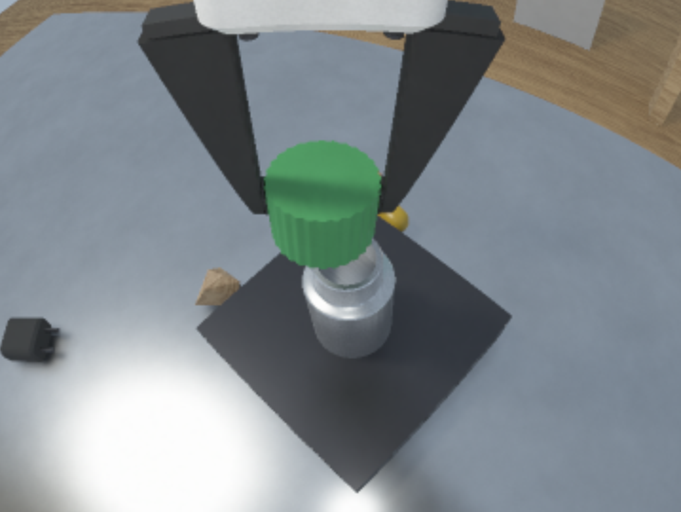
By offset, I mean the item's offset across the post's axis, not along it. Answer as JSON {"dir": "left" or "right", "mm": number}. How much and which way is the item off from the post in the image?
{"dir": "left", "mm": 9.2}
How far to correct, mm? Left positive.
-9.2 mm
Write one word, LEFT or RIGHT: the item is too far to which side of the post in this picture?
LEFT
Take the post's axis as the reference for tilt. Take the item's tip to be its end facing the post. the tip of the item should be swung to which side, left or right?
right
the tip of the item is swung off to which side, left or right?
left
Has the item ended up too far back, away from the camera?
No
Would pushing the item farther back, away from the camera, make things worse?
No
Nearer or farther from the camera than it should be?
nearer
